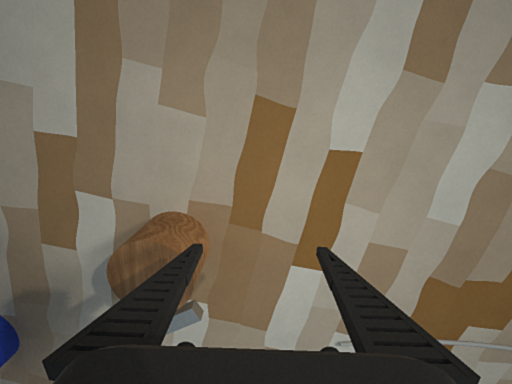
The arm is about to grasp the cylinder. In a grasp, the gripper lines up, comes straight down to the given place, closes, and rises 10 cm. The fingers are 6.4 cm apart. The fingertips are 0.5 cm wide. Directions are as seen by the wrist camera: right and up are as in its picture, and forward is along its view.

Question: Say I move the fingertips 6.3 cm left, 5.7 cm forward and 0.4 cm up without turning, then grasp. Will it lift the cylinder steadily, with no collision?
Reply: No.

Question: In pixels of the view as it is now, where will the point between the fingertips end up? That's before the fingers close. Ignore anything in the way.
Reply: (181, 226)

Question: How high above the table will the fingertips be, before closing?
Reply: 3.5 cm

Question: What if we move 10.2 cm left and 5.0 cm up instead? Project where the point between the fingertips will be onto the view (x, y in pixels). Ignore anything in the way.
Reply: (78, 161)

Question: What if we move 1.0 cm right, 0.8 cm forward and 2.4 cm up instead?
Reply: (275, 205)
